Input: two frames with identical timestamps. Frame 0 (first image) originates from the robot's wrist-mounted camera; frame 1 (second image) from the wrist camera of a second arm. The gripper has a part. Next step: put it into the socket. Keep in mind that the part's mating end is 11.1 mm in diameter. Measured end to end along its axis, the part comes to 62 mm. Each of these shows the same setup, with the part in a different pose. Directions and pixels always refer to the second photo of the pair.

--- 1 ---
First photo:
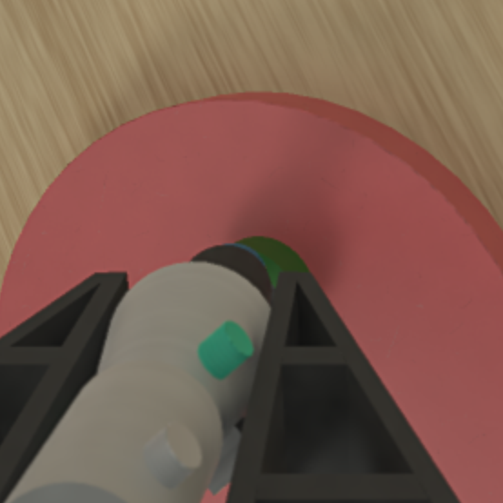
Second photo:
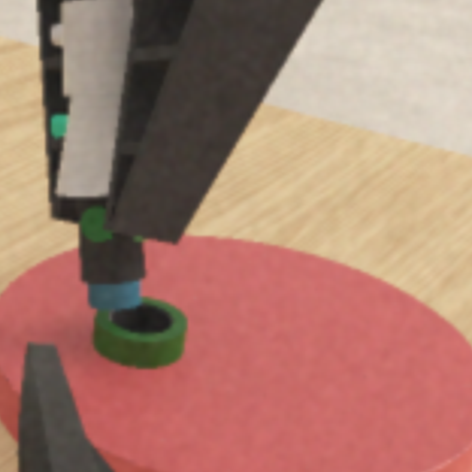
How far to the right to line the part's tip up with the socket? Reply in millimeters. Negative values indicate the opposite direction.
6

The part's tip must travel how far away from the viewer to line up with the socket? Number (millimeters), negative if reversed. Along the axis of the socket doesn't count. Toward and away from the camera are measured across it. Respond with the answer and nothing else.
3
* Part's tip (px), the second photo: [114, 304]
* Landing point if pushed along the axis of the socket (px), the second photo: [112, 321]
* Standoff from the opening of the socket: 4 mm

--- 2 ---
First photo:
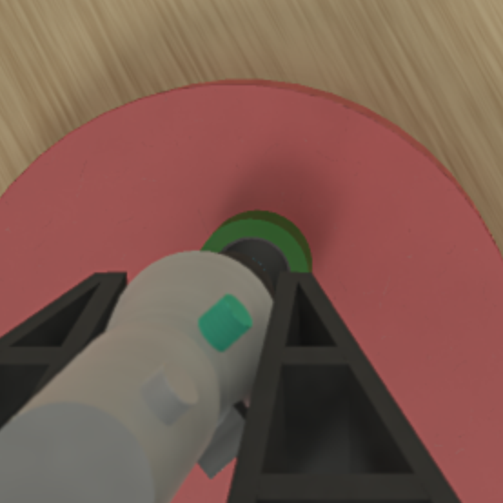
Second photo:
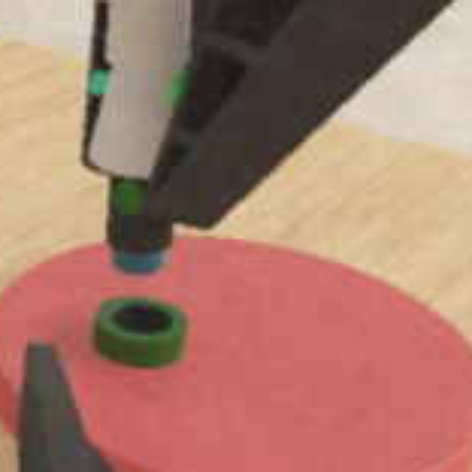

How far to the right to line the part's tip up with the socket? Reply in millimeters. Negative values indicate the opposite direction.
2

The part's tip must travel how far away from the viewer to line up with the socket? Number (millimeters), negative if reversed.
1
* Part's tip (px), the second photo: [138, 263]
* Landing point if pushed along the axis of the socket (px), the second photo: [131, 319]
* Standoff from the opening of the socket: 13 mm

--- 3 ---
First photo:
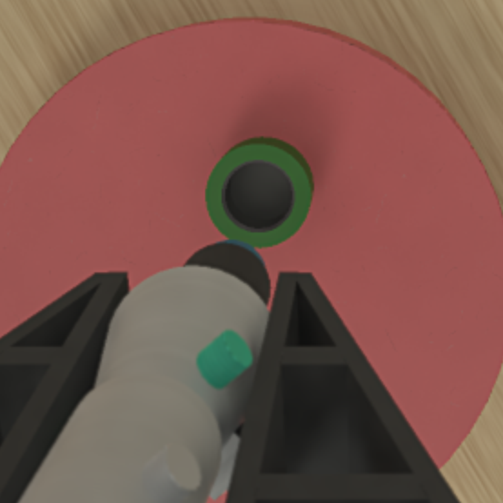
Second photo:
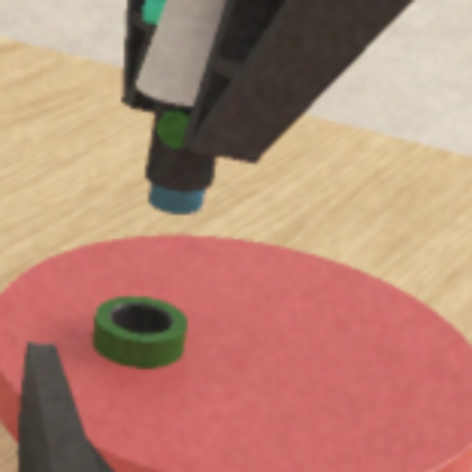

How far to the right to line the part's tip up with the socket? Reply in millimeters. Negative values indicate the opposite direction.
-4

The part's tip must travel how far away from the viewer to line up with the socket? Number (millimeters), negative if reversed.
-2
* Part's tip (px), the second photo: [175, 204]
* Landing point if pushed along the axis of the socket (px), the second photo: [160, 314]
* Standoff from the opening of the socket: 26 mm
